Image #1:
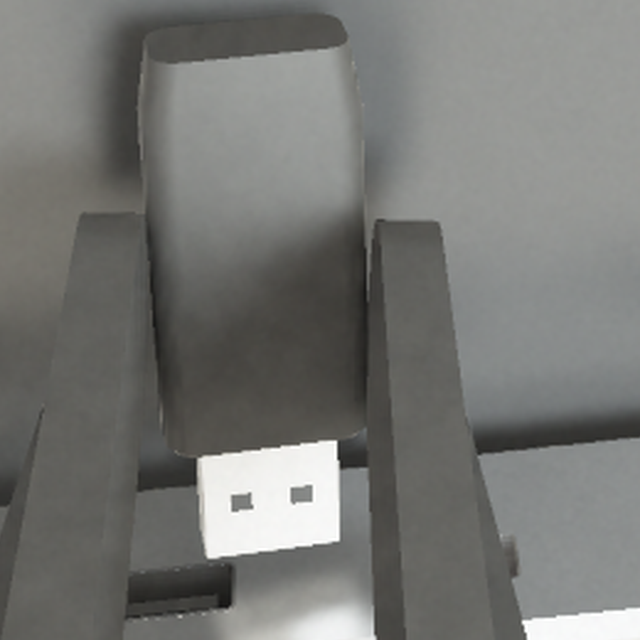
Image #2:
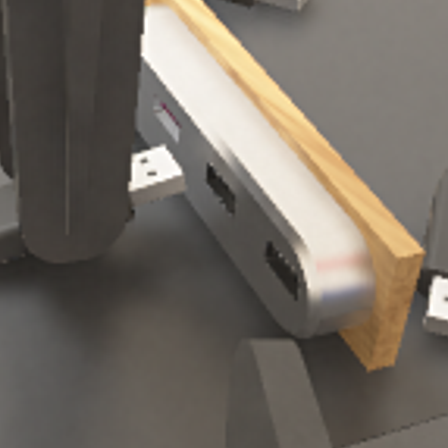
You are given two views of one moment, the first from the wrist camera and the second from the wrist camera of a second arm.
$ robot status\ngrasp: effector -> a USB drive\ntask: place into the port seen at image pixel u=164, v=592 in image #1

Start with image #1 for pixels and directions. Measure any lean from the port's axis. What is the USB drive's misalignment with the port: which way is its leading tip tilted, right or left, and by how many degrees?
Left, 7 degrees

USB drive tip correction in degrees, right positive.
7

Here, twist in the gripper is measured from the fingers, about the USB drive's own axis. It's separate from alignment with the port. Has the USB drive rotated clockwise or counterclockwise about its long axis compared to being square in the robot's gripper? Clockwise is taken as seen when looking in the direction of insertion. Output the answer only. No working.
counterclockwise

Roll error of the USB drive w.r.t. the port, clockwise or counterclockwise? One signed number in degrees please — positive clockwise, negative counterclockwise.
-8

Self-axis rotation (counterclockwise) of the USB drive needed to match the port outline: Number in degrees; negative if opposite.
-8

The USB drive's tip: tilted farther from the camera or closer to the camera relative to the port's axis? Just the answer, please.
closer

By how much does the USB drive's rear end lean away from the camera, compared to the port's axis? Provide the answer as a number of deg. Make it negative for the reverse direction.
12
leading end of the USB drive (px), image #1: (270, 535)
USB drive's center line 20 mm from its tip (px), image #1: (261, 344)
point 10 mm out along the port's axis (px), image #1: (147, 519)
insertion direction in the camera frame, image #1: [0.11, 0.80, 0.58]
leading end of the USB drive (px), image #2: (175, 167)
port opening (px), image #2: (220, 189)
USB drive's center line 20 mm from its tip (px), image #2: (84, 197)
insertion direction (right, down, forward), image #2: [0.94, -0.19, 0.28]
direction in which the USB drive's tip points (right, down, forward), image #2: [0.95, -0.31, 0.07]
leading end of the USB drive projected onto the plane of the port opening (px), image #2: (198, 163)
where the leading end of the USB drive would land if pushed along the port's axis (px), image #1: (277, 573)

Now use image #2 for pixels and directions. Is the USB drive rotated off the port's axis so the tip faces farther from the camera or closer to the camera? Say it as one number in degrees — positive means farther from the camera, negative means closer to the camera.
-12

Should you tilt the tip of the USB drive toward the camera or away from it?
away
